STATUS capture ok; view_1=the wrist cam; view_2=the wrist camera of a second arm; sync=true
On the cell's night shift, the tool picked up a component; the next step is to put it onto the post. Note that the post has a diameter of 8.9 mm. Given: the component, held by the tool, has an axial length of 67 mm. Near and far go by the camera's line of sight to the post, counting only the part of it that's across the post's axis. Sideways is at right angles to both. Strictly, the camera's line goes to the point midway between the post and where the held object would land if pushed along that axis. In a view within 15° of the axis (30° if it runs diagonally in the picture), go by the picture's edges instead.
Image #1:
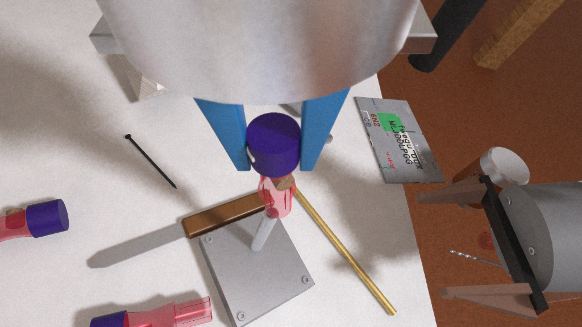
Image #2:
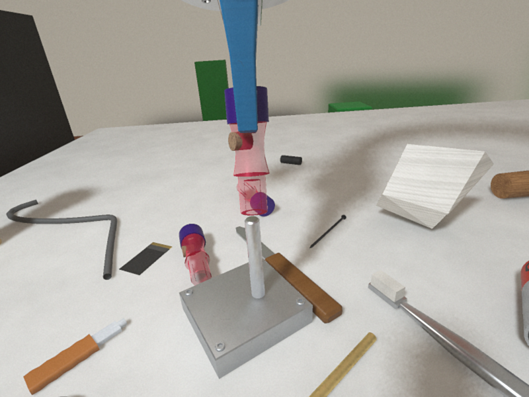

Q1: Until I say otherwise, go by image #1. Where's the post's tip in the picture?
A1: [272, 213]
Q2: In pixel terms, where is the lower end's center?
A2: [278, 206]
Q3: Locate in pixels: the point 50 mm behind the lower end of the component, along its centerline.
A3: [274, 156]
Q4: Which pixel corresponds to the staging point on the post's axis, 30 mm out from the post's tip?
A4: [284, 188]
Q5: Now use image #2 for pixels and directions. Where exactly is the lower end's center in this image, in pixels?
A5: [254, 212]
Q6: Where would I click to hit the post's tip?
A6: [251, 219]
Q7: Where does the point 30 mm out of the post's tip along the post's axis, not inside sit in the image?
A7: [247, 171]
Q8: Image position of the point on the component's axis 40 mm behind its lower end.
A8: [249, 141]
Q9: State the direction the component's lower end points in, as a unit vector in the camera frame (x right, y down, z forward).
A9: [0.06, 0.98, 0.20]
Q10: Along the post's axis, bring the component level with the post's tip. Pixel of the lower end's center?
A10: [254, 220]
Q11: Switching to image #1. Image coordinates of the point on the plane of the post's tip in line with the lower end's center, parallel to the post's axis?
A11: [276, 211]
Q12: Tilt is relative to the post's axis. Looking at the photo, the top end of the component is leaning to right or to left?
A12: left
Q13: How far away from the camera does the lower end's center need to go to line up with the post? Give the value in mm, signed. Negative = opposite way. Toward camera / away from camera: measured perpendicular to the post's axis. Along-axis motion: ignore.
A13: -2.4
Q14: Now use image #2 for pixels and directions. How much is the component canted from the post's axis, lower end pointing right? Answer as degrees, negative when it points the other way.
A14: -1
